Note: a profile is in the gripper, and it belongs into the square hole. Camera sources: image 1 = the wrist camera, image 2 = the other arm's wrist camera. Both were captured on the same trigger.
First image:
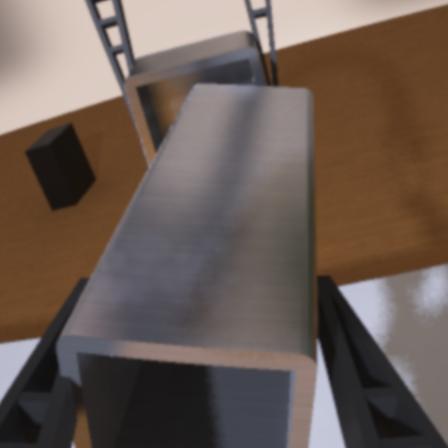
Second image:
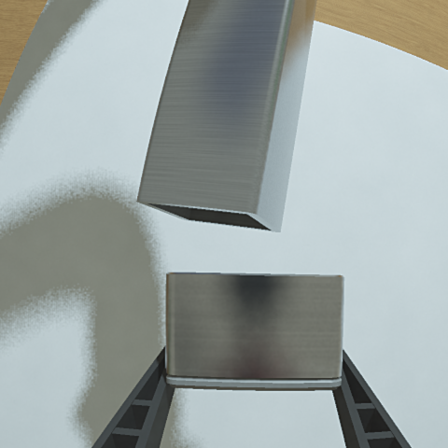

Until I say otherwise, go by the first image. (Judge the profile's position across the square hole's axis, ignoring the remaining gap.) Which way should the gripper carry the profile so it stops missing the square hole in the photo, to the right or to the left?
It should carry it to the left.

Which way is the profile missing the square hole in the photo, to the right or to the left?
It's missing it to the right.

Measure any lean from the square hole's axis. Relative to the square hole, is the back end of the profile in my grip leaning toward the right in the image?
No

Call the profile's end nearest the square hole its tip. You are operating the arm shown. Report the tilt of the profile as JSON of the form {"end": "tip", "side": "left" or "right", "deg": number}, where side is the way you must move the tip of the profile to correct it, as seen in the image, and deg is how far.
{"end": "tip", "side": "left", "deg": 8}

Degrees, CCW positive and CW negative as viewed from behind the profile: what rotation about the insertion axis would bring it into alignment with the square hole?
15°
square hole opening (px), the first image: [206, 125]
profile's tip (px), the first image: [250, 143]
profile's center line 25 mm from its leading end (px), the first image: [242, 184]
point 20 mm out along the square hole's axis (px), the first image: [206, 153]
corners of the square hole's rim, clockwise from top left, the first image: [135, 86], [248, 58], [274, 163], [167, 189]
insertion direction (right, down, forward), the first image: [-0.05, -0.41, 0.91]
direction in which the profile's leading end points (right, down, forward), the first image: [0.10, -0.41, 0.91]
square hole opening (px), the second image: [255, 275]
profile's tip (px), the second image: [213, 217]
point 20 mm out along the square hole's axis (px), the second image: [257, 194]
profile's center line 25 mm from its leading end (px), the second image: [230, 125]
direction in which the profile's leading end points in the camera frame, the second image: [-0.16, 0.99, 0.00]
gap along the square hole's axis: 14 mm
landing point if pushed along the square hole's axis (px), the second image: [212, 274]
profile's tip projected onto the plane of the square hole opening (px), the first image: [247, 124]

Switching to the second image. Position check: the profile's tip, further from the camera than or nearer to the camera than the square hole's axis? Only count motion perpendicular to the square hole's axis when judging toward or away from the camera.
further

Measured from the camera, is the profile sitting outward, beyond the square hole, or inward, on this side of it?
Outward
